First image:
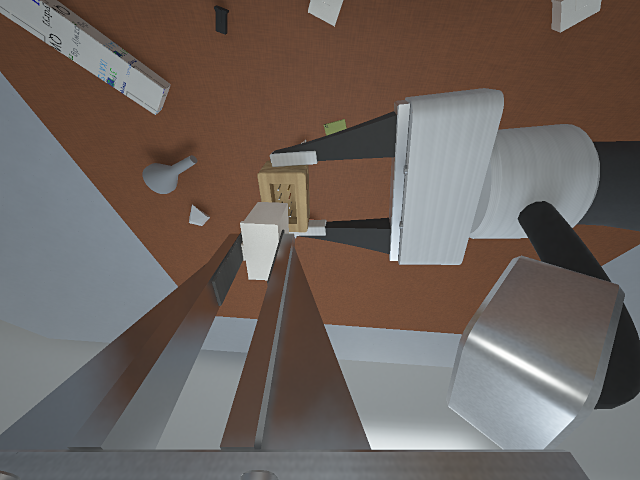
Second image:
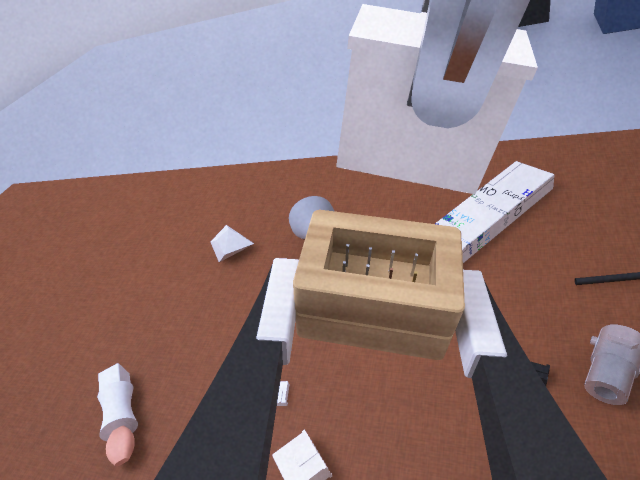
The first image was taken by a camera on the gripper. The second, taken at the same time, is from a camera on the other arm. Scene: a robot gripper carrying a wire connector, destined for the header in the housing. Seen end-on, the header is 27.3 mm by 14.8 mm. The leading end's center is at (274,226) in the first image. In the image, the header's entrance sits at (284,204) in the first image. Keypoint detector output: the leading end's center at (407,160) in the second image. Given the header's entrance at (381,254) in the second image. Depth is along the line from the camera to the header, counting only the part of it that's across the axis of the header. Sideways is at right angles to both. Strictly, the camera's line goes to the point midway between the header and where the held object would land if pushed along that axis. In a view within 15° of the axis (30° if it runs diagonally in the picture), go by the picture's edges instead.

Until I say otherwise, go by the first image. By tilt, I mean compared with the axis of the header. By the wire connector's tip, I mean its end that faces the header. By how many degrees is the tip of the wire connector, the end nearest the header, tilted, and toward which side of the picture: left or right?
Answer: 3° to the right
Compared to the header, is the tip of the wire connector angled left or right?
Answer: Right.
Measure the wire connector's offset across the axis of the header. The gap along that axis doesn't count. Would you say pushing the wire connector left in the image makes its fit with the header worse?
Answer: Yes
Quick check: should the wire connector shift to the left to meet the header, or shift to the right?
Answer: It should shift to the right.
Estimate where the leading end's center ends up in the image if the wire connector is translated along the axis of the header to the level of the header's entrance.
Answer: (283,201)
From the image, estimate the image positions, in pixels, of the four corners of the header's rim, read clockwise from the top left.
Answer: (269,183), (294,183), (297,223), (274,223)
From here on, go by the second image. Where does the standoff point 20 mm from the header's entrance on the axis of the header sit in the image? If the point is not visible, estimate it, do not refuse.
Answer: (390,194)
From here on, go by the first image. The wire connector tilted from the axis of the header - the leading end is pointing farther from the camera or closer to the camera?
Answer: Farther
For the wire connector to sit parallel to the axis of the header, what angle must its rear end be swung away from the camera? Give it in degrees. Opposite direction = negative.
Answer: 4
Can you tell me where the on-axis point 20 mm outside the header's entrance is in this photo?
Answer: (278,221)
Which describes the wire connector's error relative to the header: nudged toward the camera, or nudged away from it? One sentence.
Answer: It's nudged toward the camera.
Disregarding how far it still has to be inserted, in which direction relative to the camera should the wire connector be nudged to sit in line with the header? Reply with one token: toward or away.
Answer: away
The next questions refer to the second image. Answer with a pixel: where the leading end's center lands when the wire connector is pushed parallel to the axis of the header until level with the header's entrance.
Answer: (390,255)
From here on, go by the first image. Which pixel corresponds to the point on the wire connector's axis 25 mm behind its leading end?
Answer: (262,253)
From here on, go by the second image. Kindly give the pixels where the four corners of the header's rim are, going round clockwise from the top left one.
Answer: (333,227), (436,240), (435,285), (323,269)
